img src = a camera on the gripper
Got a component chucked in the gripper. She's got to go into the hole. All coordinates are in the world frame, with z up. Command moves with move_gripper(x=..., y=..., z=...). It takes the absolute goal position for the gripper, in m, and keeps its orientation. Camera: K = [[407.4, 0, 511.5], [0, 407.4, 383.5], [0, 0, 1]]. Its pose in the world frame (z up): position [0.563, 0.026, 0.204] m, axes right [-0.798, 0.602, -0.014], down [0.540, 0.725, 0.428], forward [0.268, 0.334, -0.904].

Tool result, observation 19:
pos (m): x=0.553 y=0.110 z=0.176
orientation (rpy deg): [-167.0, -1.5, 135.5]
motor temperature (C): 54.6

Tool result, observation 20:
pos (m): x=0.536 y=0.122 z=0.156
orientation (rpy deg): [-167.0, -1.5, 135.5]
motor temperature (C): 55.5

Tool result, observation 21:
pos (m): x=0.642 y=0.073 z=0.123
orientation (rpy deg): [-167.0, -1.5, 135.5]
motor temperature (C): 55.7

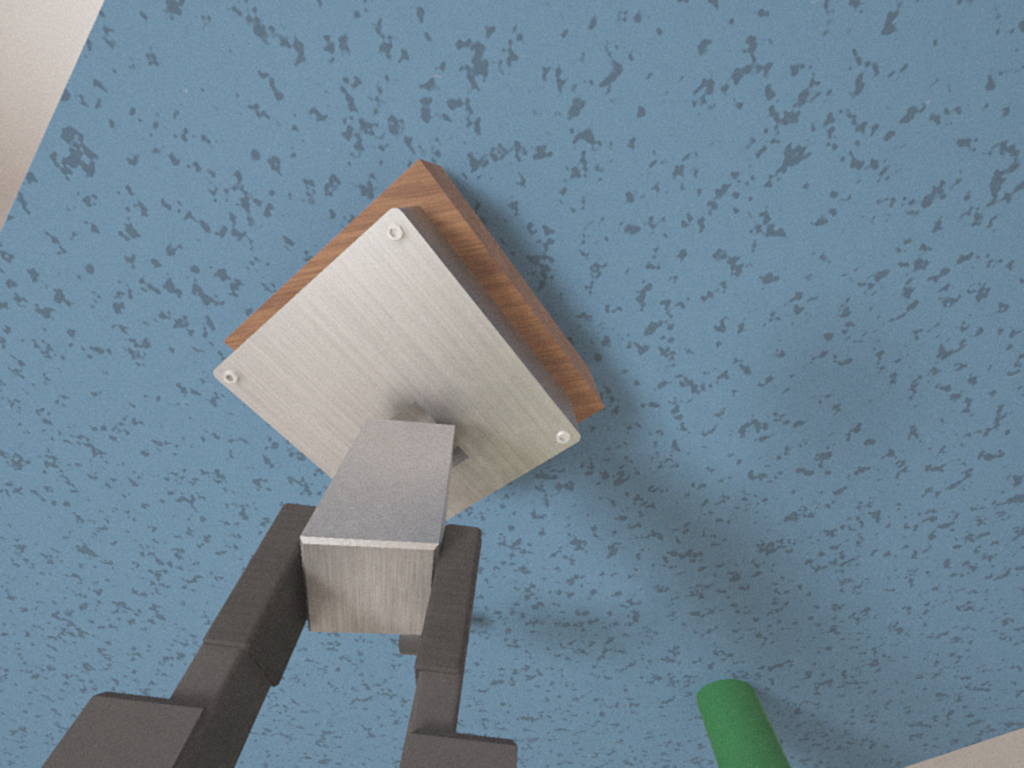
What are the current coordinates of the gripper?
x=0.642 y=0.073 z=0.123

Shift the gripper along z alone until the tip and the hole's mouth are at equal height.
move_gripper(x=0.642, y=0.073, z=0.114)

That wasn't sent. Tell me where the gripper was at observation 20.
x=0.536 y=0.122 z=0.156

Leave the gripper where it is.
move_gripper(x=0.642, y=0.073, z=0.123)
